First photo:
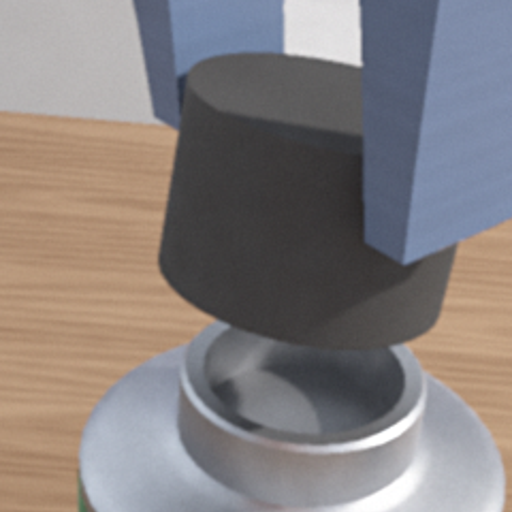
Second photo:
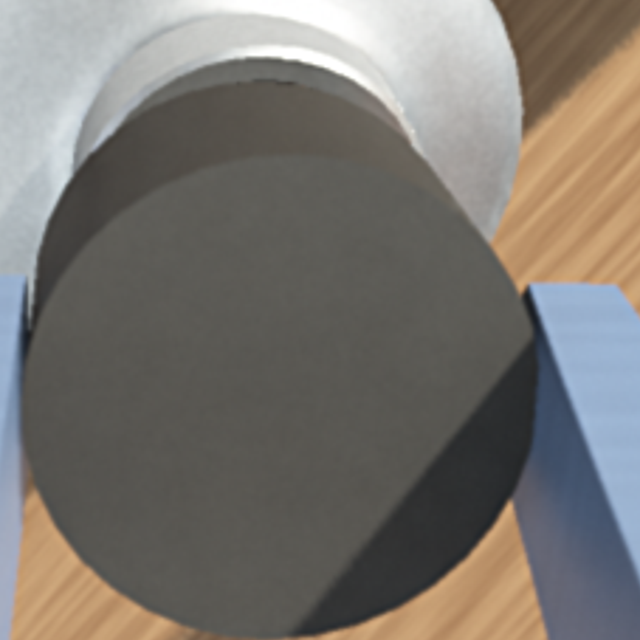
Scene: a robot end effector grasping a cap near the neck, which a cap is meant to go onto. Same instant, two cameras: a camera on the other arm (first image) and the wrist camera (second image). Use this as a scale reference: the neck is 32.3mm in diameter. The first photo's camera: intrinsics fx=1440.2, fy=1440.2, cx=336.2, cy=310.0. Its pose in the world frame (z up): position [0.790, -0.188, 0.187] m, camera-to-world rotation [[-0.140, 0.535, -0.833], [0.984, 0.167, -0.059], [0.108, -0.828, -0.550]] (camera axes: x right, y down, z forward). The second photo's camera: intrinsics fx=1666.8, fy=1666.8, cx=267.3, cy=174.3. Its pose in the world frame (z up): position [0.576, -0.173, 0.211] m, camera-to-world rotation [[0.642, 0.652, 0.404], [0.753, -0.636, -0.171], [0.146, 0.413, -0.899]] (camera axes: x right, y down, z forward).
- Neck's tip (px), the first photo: (304, 370)
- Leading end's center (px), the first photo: (300, 281)
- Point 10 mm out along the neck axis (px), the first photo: (312, 306)
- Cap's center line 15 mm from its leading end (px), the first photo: (323, 171)
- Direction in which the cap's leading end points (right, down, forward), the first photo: [-0.20, 0.89, 0.42]
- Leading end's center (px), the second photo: (253, 293)
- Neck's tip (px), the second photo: (256, 217)
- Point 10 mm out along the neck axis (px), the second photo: (272, 269)
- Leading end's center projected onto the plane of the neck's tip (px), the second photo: (233, 225)
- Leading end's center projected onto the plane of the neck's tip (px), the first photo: (290, 363)
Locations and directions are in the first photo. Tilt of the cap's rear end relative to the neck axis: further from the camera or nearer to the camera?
Further
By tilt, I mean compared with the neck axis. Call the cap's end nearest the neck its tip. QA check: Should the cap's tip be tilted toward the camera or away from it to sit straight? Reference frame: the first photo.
The tip should be tilted 8° away from the camera.
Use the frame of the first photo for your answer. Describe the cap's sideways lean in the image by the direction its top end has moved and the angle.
Right, 5°
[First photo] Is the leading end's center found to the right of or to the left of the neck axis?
Left
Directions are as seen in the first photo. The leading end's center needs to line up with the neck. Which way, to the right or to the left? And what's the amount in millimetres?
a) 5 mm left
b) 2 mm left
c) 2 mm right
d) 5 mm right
c
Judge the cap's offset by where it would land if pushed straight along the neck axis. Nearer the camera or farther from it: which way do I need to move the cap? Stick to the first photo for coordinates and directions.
Nearer the camera.
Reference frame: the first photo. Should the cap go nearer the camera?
Yes
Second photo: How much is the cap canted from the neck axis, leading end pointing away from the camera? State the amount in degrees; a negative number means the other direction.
+10
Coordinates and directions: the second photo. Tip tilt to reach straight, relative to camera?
10° toward the camera.
